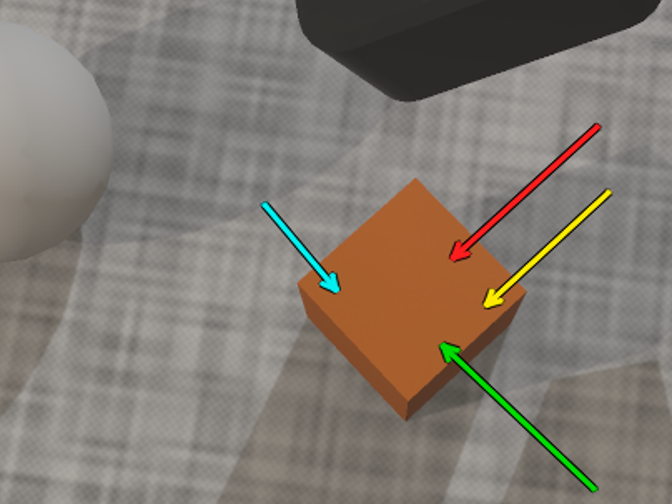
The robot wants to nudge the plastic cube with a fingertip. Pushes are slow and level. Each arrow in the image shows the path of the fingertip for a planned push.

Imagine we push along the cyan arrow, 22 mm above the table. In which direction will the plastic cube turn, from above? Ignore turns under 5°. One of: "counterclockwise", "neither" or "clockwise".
counterclockwise
